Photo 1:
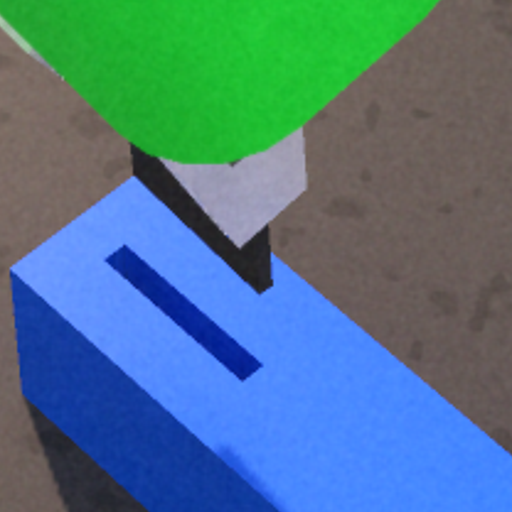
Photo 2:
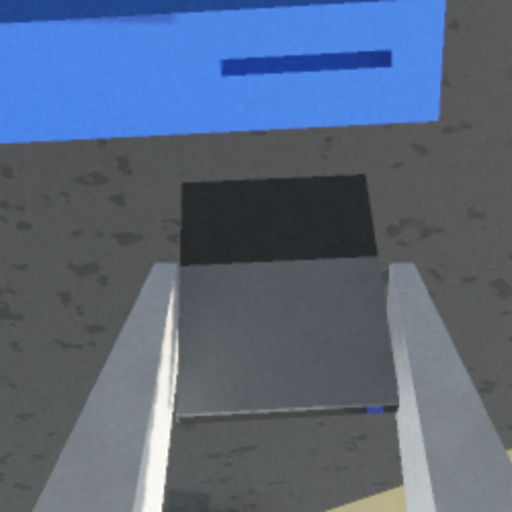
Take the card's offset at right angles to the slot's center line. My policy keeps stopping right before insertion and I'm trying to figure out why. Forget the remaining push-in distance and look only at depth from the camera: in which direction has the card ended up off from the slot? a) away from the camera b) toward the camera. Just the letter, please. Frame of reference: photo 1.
b

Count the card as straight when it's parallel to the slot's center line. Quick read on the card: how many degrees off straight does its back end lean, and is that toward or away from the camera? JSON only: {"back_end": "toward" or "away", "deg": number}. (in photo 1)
{"back_end": "away", "deg": 2}

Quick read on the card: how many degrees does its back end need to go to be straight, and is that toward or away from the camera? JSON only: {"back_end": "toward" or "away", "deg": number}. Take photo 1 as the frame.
{"back_end": "toward", "deg": 2}

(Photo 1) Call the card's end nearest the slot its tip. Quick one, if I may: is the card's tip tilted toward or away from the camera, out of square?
Toward

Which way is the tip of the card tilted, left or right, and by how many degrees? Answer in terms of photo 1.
Right, 3 degrees

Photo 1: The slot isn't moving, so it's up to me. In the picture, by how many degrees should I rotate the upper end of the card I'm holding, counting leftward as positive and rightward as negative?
-3°

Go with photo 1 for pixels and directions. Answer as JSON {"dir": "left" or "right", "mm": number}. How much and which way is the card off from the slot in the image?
{"dir": "right", "mm": 3}

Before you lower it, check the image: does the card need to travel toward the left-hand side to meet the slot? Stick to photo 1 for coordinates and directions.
Yes

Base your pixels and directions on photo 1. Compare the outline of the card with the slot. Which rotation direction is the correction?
Counterclockwise
